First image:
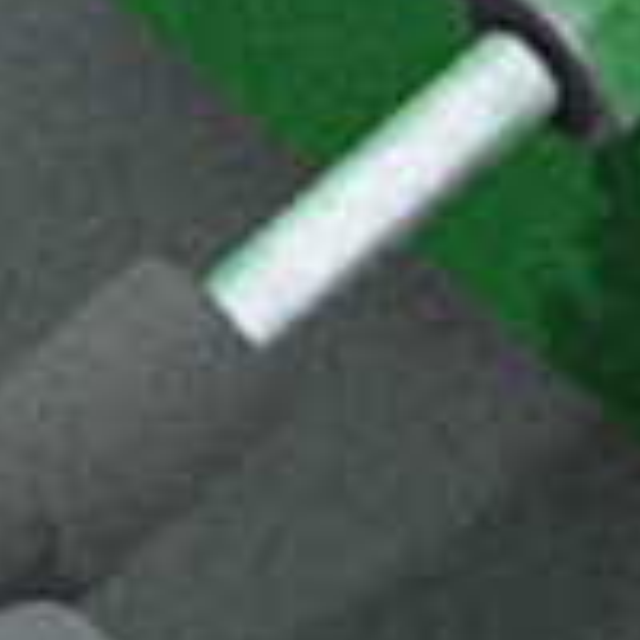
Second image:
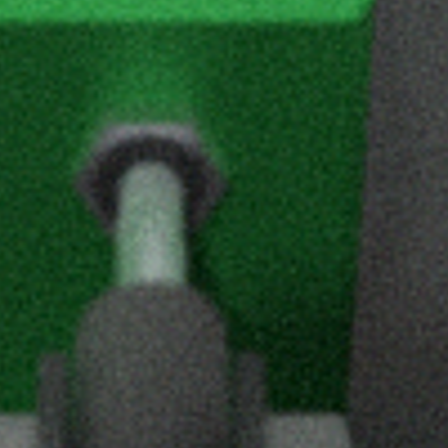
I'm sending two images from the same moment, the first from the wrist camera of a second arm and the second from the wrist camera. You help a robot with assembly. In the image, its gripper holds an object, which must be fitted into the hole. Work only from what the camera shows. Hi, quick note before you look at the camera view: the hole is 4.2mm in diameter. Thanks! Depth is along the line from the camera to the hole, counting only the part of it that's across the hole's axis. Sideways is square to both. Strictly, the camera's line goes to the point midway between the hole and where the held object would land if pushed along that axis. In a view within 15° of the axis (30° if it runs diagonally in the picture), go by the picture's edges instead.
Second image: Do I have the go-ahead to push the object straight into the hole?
Yes. It's lined up and straight, so slide it straight in.
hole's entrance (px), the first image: [533, 59]
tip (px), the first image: [531, 63]
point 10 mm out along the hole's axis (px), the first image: [358, 210]
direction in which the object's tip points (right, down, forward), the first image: [0.68, -0.58, 0.44]
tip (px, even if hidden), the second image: [150, 184]
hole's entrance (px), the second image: [149, 183]
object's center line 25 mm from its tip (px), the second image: [151, 414]
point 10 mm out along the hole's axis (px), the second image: [149, 264]
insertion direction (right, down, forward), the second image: [-0.02, -0.45, 0.89]
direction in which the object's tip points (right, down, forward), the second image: [-0.02, -0.46, 0.89]
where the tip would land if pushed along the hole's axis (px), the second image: [150, 183]
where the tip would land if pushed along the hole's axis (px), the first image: [534, 60]
